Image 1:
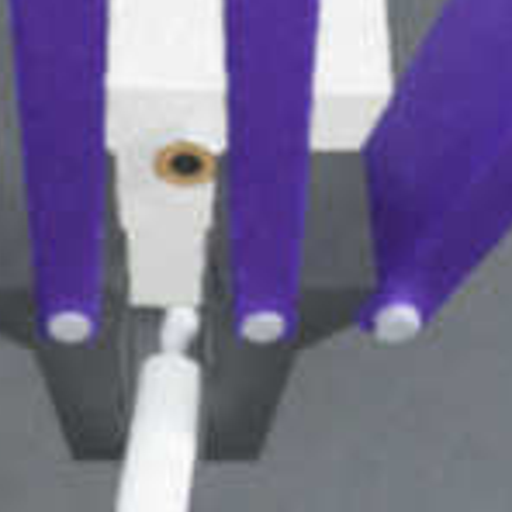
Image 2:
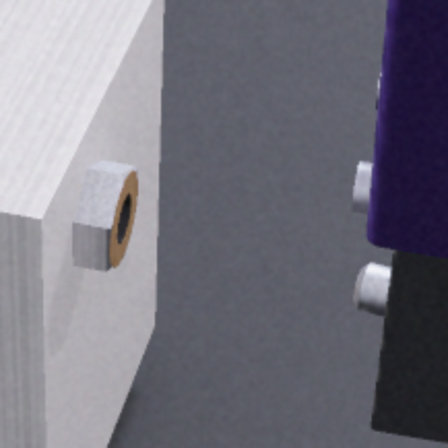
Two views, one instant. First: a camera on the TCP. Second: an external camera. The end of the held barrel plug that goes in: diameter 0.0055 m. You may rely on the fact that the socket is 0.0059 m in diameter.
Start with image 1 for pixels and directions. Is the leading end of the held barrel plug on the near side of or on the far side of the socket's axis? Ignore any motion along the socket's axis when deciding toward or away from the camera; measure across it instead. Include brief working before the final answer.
Image 1: leading end at x=182, y=313, socket at x=186, y=164
Image 2: leading end at x=358, y=284, socket at x=124, y=219
Let g be the gap along the axis, d the offset away from image 1's camera, and s the offset to the right in image 1
s ≈ 0.2 mm
In image 1 it looks 22.3 mm out along the axis: 0.74 g + 0.67 d = 22.3
In image 2 it looks 26.9 mm out along the axis: 0.98 g + 0.14 d + 0.15 s = 26.9
Solving: g = 26.9 mm, d = 3.6 mm
Answer: Far side
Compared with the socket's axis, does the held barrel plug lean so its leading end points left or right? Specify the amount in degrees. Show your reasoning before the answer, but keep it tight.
Leading end at x=182, y=313
30 mm back along its center line: x=155, y=484
If it were straight, that would be at x=176, y=486
The difference has a component of 21.3 px left
At about 6.86 px/mm, that's 21.3 / 6.86 = 3.1 mm
Its tail end leans asin(3.1 / 30) = 6° that way, so its leading end points right
Answer: 6 degrees right
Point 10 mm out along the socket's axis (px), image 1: x=184, y=212
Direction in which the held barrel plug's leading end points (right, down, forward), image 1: [0.14, -0.90, 0.40]
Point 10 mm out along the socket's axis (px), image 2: x=211, y=235
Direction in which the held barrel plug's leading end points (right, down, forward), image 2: [-0.96, -0.23, 0.17]
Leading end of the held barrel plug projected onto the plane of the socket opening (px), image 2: x=124, y=240
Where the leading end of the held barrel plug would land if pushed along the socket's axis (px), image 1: x=186, y=178
